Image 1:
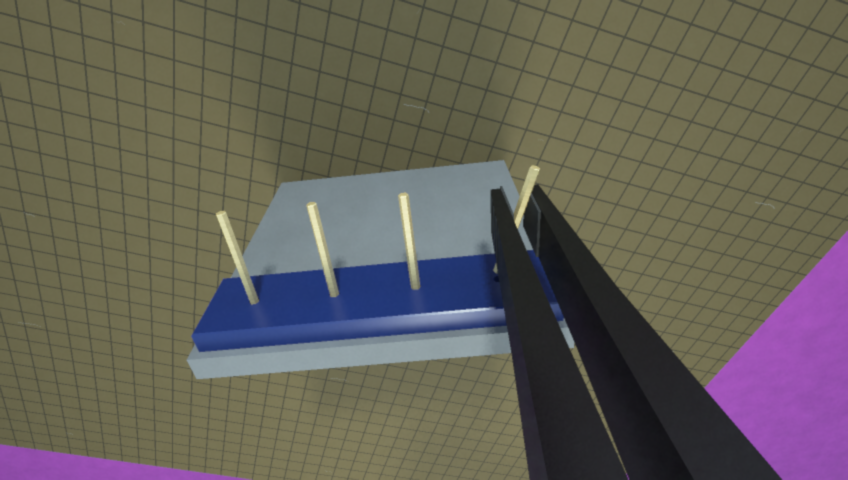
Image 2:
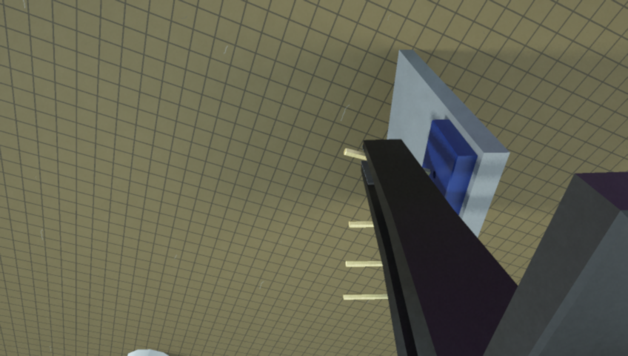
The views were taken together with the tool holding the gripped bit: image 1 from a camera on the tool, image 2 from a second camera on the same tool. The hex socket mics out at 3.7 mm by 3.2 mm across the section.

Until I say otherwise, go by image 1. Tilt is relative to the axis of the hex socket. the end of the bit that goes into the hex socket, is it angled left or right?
left

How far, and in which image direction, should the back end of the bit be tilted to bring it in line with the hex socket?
17° to the left

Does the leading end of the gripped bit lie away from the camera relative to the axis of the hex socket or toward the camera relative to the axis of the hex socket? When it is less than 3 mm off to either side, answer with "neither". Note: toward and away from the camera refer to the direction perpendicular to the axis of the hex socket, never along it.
neither

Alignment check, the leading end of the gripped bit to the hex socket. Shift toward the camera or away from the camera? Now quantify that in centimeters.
toward, 0.16 cm

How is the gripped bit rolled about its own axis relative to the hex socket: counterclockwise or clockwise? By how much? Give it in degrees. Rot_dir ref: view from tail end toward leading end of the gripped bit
Can't tell exactly from this view: probably between 20° clockwise and 20° counterclockwise. A closer look or another angle would help.

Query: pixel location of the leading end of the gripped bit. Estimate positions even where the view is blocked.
(497, 271)

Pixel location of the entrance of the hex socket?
(498, 279)

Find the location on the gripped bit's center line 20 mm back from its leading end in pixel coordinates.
(516, 219)

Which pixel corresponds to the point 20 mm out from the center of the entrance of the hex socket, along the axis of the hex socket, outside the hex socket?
(497, 226)

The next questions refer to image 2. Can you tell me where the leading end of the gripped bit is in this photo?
(429, 172)

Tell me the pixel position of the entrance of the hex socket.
(434, 174)

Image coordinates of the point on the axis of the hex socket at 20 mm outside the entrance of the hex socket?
(386, 175)

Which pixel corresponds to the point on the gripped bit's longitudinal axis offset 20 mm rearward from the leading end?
(385, 161)

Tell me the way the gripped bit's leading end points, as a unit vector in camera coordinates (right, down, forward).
[0.96, 0.22, 0.18]

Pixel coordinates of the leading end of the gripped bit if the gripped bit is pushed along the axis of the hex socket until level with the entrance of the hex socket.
(433, 172)

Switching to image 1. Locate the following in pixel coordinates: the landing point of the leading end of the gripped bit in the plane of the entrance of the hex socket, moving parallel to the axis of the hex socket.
(497, 276)

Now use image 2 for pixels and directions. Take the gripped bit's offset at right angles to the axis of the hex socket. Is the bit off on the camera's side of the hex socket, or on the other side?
the other side

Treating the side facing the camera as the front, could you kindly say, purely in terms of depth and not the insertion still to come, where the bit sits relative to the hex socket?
Behind it
